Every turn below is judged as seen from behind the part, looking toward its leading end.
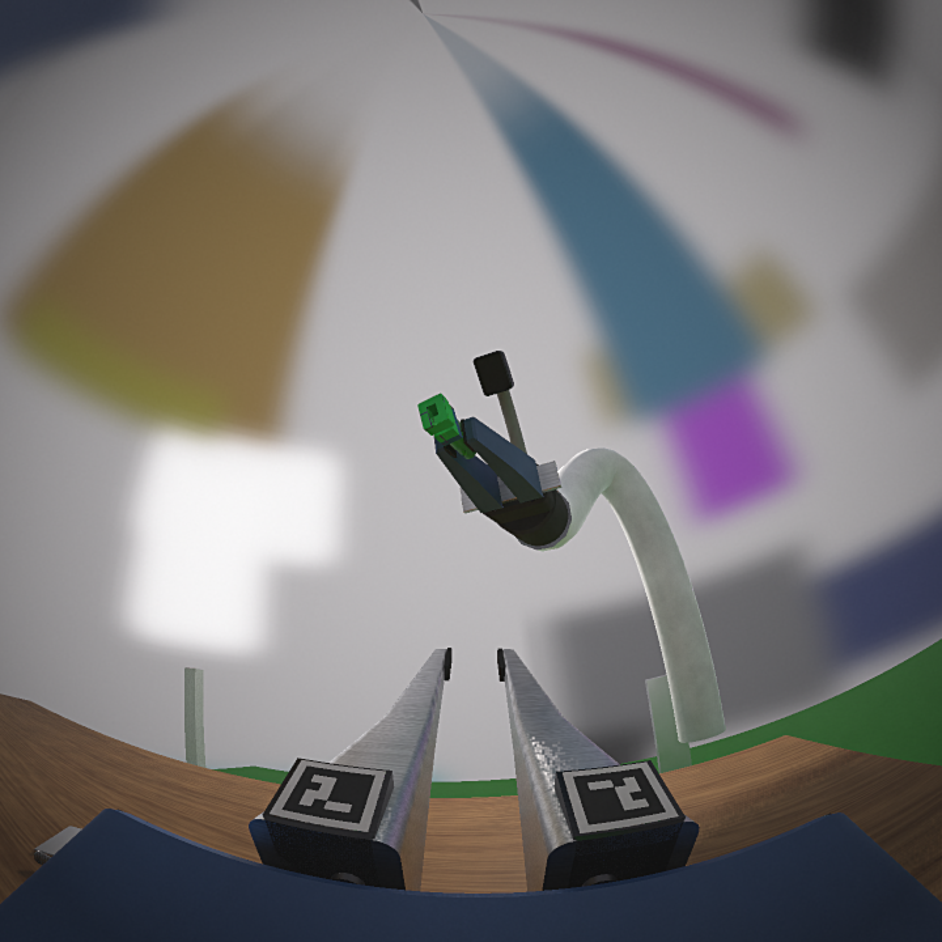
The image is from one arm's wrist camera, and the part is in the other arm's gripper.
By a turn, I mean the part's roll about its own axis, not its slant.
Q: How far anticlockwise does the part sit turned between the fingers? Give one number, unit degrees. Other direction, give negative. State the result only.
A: -8

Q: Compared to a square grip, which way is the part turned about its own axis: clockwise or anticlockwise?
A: Clockwise
